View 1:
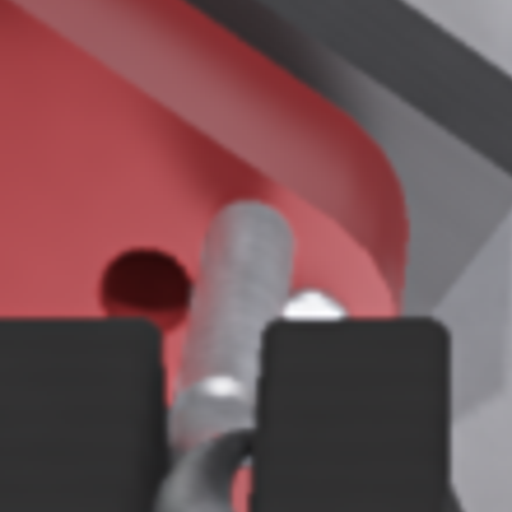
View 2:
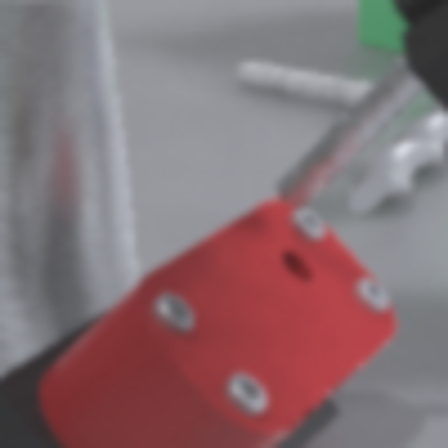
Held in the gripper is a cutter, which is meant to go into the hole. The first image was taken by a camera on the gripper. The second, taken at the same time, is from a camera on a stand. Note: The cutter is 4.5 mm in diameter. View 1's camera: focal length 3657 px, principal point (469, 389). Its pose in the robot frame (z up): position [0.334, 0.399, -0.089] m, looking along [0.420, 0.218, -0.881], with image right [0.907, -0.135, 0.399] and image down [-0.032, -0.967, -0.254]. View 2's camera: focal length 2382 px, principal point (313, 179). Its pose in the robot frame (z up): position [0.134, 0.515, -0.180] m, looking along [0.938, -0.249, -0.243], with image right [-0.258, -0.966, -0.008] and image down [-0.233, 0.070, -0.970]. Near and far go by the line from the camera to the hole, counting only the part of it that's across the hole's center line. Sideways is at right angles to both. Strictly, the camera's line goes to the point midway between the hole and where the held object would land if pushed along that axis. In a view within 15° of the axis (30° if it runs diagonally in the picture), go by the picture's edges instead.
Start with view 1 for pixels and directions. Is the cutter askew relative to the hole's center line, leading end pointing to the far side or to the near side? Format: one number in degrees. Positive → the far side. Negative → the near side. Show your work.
Leading end at (249, 242)
30 mm back along its center line: (210, 482)
If it were straight, that would be at (197, 482)
The difference has a component of 3.1 px to the near side
At about 21.76 px/mm, that's 3.1 / 21.76 = 0.1 mm
Its rear end leans asin(0.1 / 30) = 0° that way
=> 0
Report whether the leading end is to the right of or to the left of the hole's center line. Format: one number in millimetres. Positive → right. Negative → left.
+4.4
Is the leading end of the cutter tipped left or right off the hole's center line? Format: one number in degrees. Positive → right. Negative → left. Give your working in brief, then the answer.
Leading end at (249, 242)
30 mm back along its center line: (210, 482)
If it were straight, that would be at (197, 482)
The difference has a component of 12.0 px right
At about 23.84 px/mm, that's 12.0 / 23.84 = 0.5 mm
Its rear end leans asin(0.5 / 30) = 1° that way, so its leading end points left
=> -1
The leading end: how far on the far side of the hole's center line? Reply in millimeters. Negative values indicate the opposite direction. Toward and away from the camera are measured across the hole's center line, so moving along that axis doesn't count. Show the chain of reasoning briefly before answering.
View 1: leading end at (249, 242), hole at (146, 293)
View 2: leading end at (288, 198), hole at (298, 266)
Let g be the gap along the axis, d the offset away from view 1's camera, and s the offset to the right in view 1
s ≈ 4.4 mm
In view 1 it looks -3.8 mm out along the axis: 0.36 g + 0.93 d - 0.03 s = -3.8
In view 2 it looks 4.8 mm out along the axis: 0.89 g + 0.13 d + 0.43 s = 4.8
Solving: g = 4.1 mm, d = -5.5 mm
=> -5.5
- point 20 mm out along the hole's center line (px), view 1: (102, 445)
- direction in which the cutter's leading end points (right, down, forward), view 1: [0.00, -0.37, 0.93]
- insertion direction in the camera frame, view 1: [0.02, -0.37, 0.93]
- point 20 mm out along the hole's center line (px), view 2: (409, 159)
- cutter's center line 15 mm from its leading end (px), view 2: (370, 115)
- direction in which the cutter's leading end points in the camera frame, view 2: [-0.64, 0.65, 0.41]
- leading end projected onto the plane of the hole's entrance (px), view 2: (266, 219)
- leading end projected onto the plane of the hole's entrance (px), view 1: (255, 214)
